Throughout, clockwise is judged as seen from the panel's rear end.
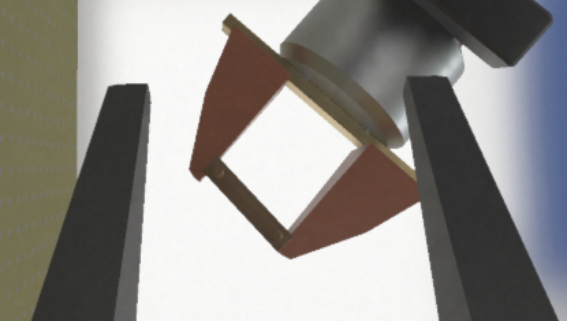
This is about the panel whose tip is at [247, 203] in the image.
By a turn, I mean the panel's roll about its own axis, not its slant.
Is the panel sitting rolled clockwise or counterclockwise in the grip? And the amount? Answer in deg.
5.6° counterclockwise
